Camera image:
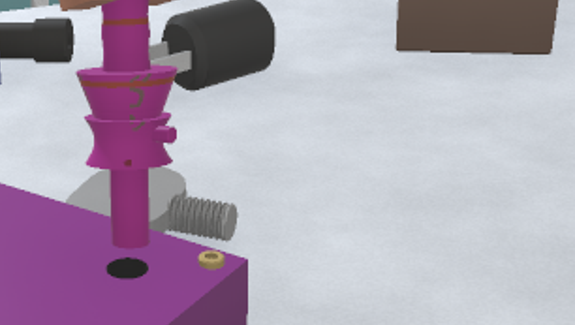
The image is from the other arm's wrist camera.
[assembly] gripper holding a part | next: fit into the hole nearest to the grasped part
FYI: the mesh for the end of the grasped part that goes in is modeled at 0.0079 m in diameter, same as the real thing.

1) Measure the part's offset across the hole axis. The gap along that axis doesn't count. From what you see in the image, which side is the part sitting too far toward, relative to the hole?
The right

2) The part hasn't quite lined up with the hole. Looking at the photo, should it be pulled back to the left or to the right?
It should be pulled back to the left.

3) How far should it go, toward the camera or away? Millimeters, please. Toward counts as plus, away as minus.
-2.3 mm

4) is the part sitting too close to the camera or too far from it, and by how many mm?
too close to the camera, 2.3 mm

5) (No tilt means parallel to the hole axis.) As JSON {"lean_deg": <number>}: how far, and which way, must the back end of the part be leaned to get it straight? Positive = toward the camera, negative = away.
{"lean_deg": 14}
